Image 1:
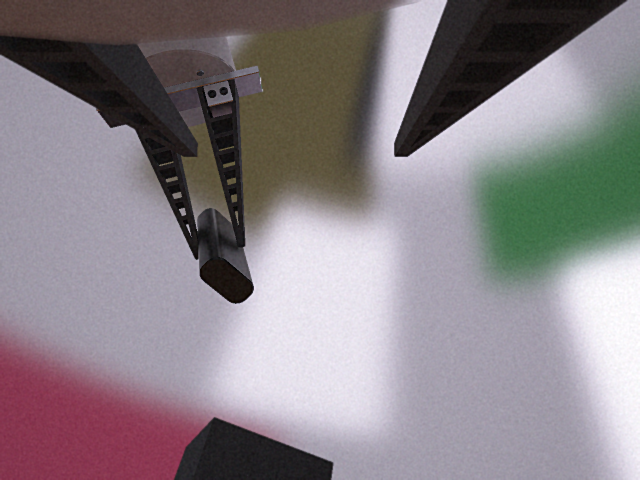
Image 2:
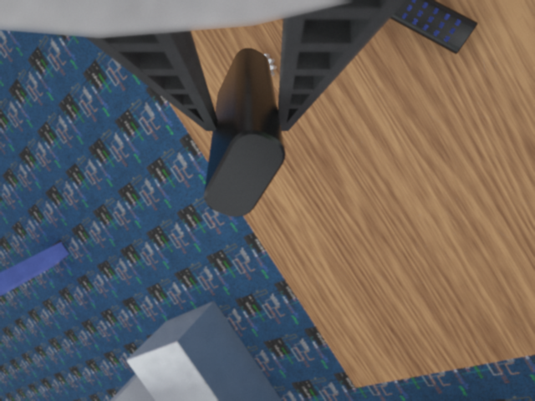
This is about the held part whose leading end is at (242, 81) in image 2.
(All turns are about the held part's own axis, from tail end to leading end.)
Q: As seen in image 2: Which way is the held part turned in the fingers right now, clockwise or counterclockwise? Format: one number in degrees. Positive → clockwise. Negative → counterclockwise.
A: 28
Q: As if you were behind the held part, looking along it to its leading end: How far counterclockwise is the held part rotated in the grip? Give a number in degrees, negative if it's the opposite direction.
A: -28
